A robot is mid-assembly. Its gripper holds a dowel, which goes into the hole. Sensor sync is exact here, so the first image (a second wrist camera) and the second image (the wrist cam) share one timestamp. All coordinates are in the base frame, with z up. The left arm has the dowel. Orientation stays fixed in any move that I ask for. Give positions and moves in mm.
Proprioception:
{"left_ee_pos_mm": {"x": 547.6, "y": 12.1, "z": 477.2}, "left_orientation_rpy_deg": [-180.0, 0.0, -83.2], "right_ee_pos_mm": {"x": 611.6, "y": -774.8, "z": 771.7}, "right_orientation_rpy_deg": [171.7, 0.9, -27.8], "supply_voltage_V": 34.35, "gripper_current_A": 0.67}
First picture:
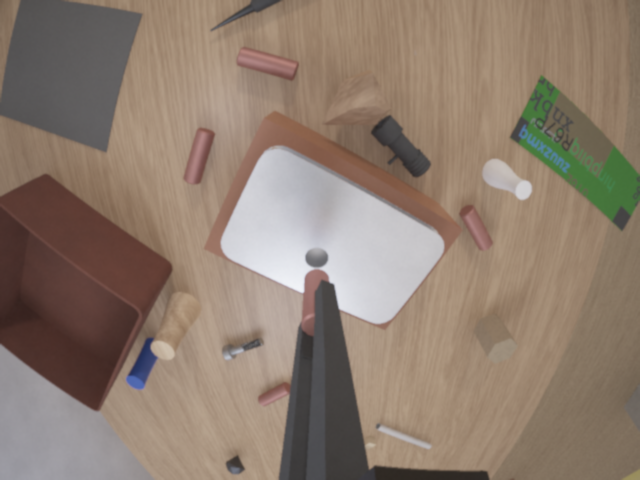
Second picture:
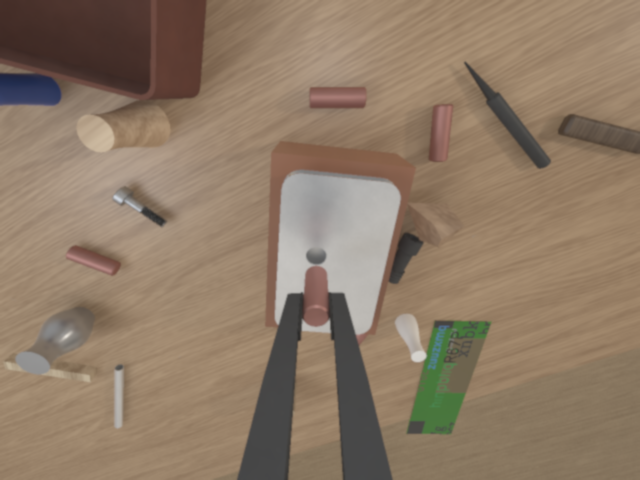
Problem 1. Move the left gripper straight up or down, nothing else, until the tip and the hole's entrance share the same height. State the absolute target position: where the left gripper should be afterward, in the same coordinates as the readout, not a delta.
{"x": 547.6, "y": 12.1, "z": 453.9}

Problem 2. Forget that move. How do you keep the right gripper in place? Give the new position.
{"x": 611.6, "y": -774.8, "z": 771.7}
